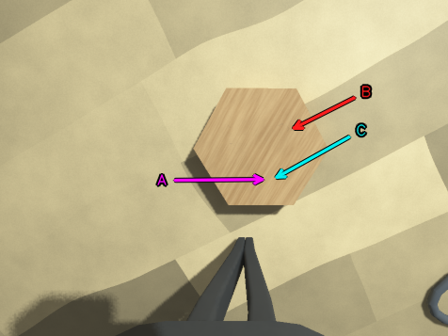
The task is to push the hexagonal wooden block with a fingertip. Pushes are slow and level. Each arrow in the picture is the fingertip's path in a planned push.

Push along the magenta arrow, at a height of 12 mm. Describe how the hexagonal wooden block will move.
It slides, and turns counterclockwise by about 25° (seen from above).
